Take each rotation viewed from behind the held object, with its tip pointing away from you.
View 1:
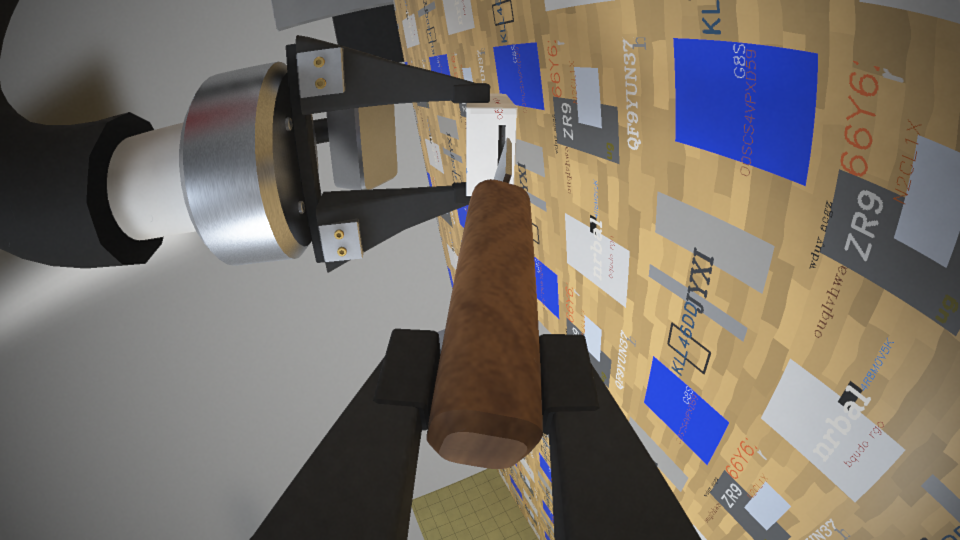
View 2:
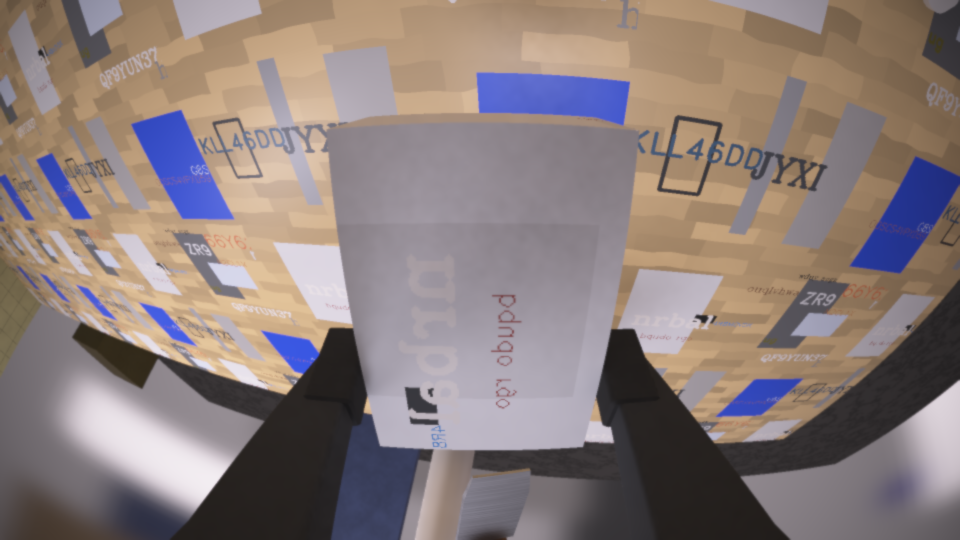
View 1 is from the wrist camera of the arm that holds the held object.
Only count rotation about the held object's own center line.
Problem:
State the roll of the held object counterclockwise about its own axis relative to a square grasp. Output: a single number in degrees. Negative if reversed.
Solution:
-14.5
